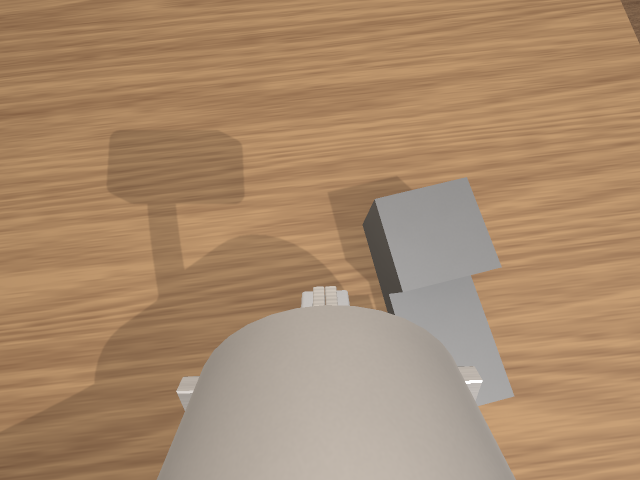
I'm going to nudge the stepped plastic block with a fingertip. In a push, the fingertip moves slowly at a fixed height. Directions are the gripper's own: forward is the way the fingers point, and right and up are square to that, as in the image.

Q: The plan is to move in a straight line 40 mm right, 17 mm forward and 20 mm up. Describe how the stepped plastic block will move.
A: It slides, and turns clockwise by about 25° (seen from above).

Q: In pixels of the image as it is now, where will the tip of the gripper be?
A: (402, 243)

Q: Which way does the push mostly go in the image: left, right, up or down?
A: right
